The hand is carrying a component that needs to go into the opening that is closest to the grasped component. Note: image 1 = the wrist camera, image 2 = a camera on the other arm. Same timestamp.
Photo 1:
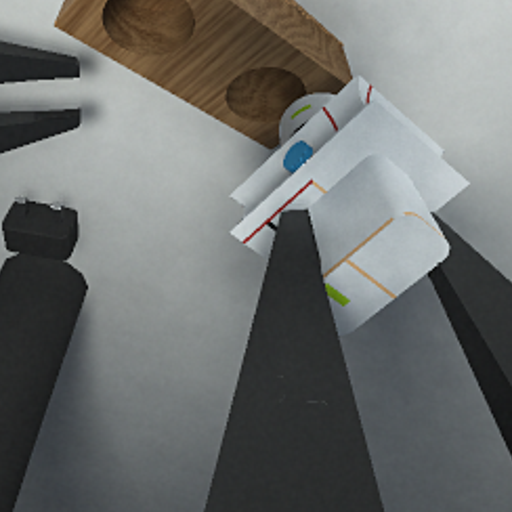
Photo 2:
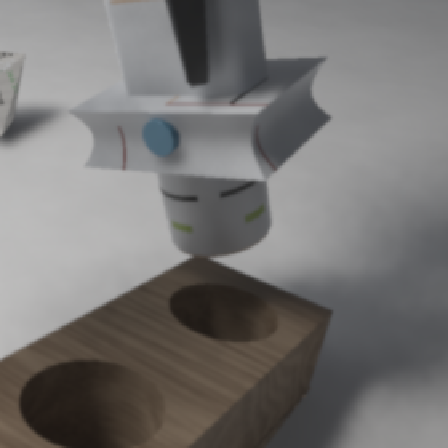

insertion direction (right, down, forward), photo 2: [-0.15, 0.86, 0.50]
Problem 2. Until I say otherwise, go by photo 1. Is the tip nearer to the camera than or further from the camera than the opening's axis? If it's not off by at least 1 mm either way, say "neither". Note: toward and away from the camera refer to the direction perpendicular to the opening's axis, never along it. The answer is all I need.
further
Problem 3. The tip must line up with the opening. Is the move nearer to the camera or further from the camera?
nearer
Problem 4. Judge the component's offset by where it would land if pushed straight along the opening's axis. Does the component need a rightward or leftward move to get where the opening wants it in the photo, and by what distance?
Leftward, 18.3 mm
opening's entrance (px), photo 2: (223, 310)
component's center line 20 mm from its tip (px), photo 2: (210, 171)
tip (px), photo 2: (221, 232)
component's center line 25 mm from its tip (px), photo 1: (332, 167)
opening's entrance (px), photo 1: (265, 96)
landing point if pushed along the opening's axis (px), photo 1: (311, 95)
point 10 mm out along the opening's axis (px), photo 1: (268, 115)
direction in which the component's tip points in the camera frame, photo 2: [0.20, 0.81, 0.55]
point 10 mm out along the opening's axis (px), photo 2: (230, 280)
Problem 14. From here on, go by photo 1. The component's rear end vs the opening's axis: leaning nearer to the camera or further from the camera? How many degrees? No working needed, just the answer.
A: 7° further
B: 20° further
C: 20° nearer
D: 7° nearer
C
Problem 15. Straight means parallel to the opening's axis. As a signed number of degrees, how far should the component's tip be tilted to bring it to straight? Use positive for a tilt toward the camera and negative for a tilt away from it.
+20°
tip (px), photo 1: (318, 127)
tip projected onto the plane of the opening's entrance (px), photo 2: (212, 280)
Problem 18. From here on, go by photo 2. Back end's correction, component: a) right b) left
a
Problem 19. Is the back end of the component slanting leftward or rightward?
It slants leftward.
